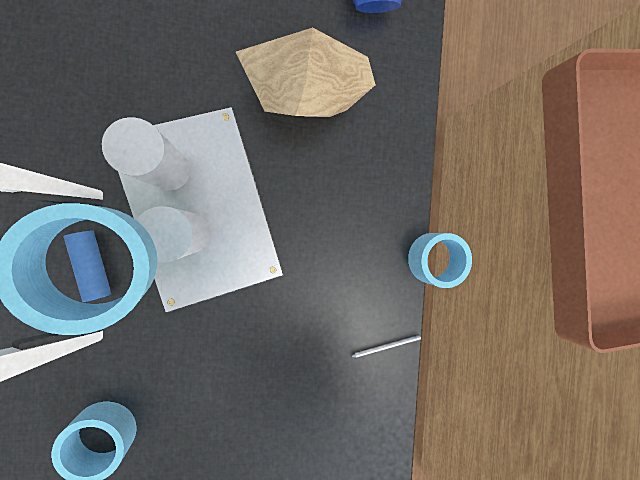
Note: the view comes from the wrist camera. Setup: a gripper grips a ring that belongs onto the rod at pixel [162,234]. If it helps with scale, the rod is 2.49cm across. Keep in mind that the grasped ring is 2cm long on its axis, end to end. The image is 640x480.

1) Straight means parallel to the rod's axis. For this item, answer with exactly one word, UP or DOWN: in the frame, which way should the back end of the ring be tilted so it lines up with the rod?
UP
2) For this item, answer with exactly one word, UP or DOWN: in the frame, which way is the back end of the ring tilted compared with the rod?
DOWN
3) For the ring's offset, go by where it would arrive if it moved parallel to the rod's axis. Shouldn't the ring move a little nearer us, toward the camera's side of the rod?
Yes
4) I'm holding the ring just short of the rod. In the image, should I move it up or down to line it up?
up
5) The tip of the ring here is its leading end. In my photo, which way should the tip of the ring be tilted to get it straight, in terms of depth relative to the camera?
Toward the camera
